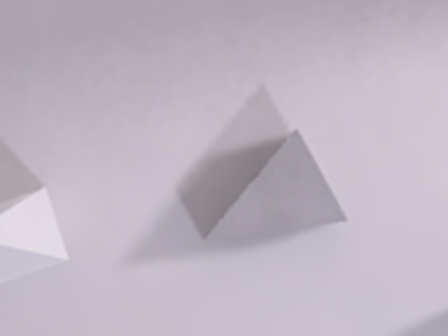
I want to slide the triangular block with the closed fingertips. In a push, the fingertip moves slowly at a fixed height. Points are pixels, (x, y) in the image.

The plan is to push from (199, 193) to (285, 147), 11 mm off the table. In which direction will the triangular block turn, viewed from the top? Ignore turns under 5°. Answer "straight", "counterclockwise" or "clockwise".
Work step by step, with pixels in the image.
In the image, it goes mostly right.
The center of mass is at (280, 197).
The push's line passes above the center of mass.
Pushing right, above the center of mass, turns it clockwise.
Answer: clockwise
